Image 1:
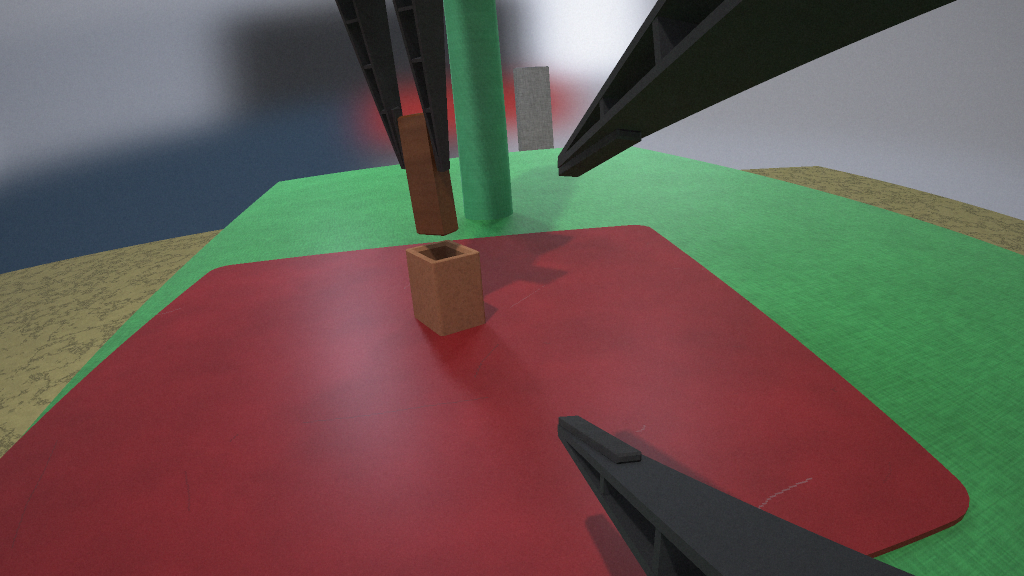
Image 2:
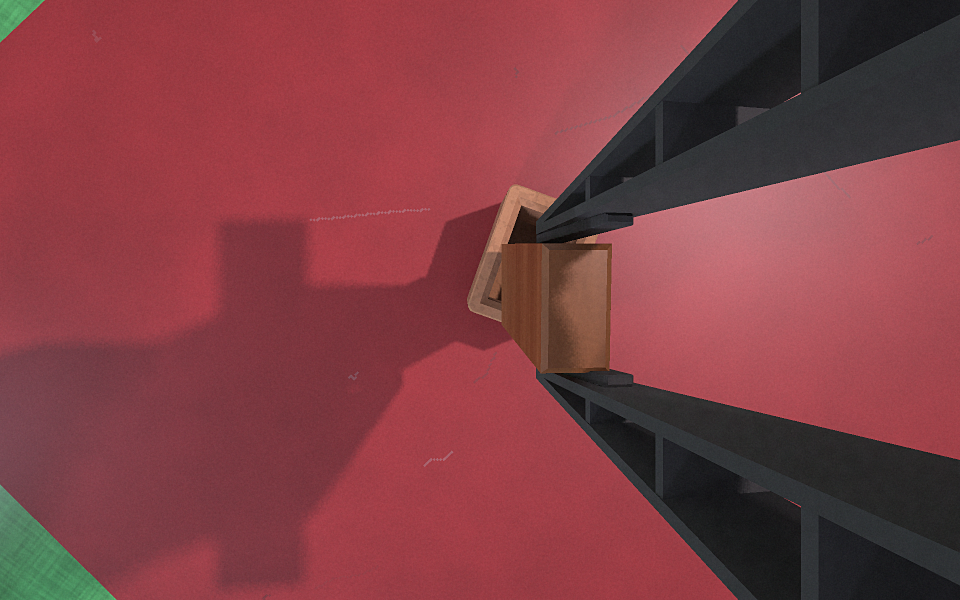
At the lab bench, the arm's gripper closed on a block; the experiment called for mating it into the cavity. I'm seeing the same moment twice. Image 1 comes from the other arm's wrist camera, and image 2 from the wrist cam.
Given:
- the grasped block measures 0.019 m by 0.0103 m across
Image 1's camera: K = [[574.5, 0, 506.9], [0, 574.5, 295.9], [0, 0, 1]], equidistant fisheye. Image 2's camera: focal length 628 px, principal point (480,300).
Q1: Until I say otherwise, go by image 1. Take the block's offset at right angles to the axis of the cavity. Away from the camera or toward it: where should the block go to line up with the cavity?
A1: Toward it
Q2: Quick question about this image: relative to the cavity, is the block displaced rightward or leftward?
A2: It's displaced leftward.
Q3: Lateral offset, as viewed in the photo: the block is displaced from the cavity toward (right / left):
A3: Left
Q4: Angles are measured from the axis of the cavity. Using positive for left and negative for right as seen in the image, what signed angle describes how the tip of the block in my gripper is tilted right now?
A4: -4°
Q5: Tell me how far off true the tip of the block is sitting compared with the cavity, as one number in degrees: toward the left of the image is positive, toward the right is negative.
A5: -4°
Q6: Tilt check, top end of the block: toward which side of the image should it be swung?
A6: Right
